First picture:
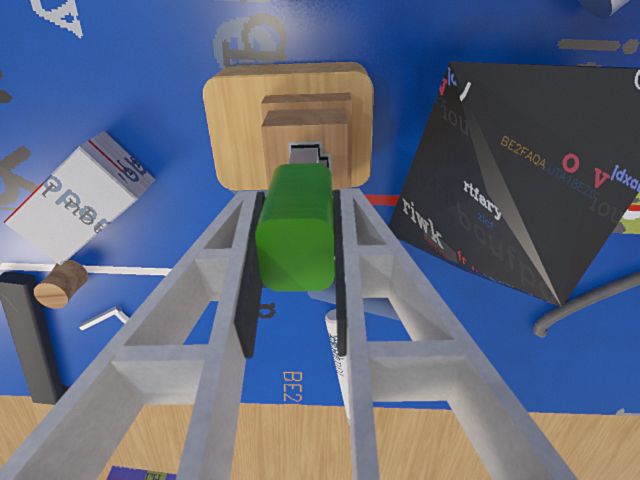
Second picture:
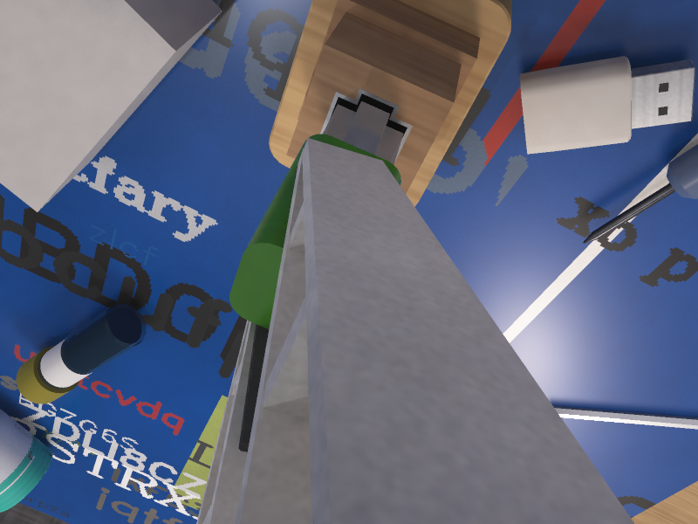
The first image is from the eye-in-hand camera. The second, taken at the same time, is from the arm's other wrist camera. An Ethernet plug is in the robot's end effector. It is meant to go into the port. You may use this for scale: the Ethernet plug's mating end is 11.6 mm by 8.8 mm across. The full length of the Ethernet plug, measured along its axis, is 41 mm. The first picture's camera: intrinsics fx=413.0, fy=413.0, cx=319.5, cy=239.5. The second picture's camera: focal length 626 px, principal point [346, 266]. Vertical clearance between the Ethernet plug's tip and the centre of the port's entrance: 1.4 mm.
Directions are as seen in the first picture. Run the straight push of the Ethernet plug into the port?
Yes. It's lined up and straight, so slide it straight in.
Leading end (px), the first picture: [306, 169]
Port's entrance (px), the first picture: [306, 167]
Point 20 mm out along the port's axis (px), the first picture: [303, 200]
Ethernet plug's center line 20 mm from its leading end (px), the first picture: [302, 203]
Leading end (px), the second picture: [363, 134]
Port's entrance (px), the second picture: [365, 130]
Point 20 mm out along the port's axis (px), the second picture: [338, 194]
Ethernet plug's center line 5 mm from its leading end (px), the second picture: [357, 149]
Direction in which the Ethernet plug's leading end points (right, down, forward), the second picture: [0.21, -0.62, 0.75]
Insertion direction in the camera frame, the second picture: [0.21, -0.62, 0.75]
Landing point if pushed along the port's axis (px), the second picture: [365, 131]
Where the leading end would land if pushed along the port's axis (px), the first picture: [306, 167]
